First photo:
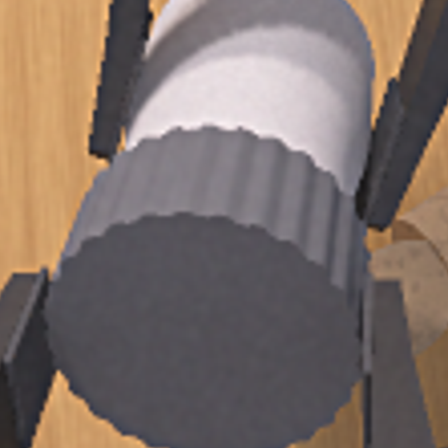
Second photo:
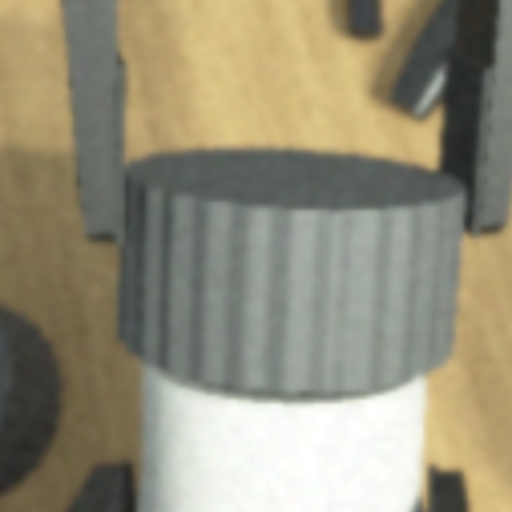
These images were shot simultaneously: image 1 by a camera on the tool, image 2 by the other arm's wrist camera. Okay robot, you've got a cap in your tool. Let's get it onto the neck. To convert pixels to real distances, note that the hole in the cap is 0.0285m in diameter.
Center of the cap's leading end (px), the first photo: [222, 252]
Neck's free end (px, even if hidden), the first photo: [224, 240]
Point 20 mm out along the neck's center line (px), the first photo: [200, 358]
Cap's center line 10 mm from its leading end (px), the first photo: [209, 308]
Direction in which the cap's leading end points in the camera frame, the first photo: [0.04, -0.42, 0.91]
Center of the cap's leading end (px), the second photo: [285, 337]
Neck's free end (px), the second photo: [284, 359]
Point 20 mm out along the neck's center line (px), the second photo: [292, 157]
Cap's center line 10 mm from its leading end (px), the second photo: [290, 237]
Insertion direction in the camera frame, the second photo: [-0.06, 0.98, 0.18]
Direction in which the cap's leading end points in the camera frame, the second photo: [-0.08, 0.98, 0.19]
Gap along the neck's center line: 2.3 mm
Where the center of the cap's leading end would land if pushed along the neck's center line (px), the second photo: [284, 359]
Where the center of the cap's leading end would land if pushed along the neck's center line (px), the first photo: [224, 240]
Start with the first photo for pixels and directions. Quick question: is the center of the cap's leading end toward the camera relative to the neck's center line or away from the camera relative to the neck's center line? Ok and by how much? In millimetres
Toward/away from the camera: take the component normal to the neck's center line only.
0.0 mm
